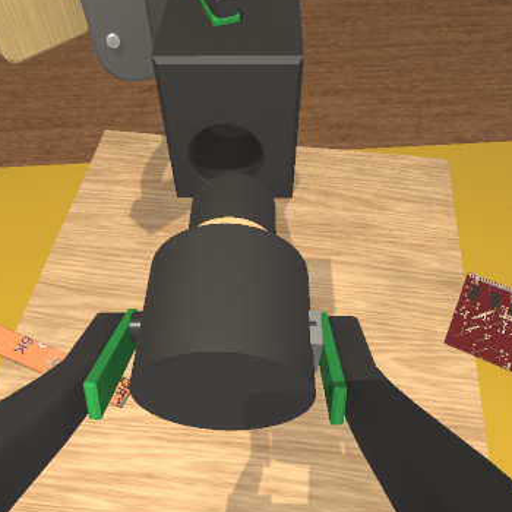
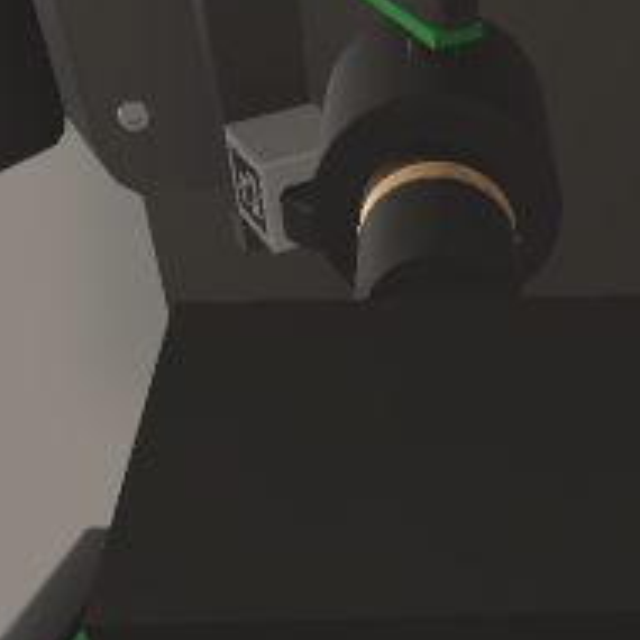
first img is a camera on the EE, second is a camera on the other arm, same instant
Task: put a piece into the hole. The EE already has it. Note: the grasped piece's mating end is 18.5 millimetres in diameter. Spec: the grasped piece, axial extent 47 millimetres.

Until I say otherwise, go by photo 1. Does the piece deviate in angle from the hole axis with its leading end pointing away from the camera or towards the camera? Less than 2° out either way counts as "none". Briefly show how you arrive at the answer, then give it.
If it were straight, the piece would be seen about 43° from end-on
It's seen about 43° from end-on
Its back end leans 43 - 43 = 0°
So: none
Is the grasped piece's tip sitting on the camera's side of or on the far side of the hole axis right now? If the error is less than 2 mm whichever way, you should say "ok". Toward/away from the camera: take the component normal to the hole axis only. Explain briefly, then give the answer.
Photo 1: leading end at (234, 202), hole at (226, 158)
Photo 2: leading end at (439, 319), hole at (479, 421)
Let g be the gap along the axis, d the offset away from photo 1's camera, and s the offset to the right in photo 1
s ≈ 2.6 mm
In photo 1 it looks 9.3 mm out along the axis: 0.61 g + 0.79 d - 0.01 s = 9.3
In photo 2 it looks -3.8 mm across the axis (right is positive): 1.0 d + 0.06 s = -3.8
Solving: g = 20.4 mm, d = -4.0 mm
So: camera's side
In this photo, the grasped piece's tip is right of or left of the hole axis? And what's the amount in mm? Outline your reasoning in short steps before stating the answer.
Leading end at (234, 202), hole at (226, 158)
Gap along the axis ≈ 20.4 mm
Pushed straight in, it lands at (237, 145)
Its miss has a component of 10.5 px right
Scale that way ≈ 4.0 px/mm
Offset = 10.5 / 4.0 = 2.6 mm
So: right, 2.6 mm
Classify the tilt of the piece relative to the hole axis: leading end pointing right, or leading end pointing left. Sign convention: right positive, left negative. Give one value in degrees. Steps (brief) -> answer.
Leading end at (234, 202)
30 mm back along its center line: (227, 314)
If it were straight, that would be at (227, 314)
The difference has a component of 0.6 px right
At about 5.38 px/mm, that's 0.6 / 5.38 = 0.1 mm
Its back end leans asin(0.1 / 30) = 0° that way
So: 0
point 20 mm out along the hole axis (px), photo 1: (221, 213)
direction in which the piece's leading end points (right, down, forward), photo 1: [0.02, -0.82, 0.57]
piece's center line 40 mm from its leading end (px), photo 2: (436, 143)
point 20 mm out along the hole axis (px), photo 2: (473, 297)
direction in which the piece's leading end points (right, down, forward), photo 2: [0.05, 0.71, -0.71]
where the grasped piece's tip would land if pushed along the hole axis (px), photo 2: (440, 446)
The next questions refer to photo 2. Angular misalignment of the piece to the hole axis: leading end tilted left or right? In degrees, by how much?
0°
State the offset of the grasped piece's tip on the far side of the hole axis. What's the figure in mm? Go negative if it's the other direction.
3.0
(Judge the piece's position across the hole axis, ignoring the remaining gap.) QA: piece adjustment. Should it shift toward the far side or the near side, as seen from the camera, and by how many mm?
Near side, 3.0 mm
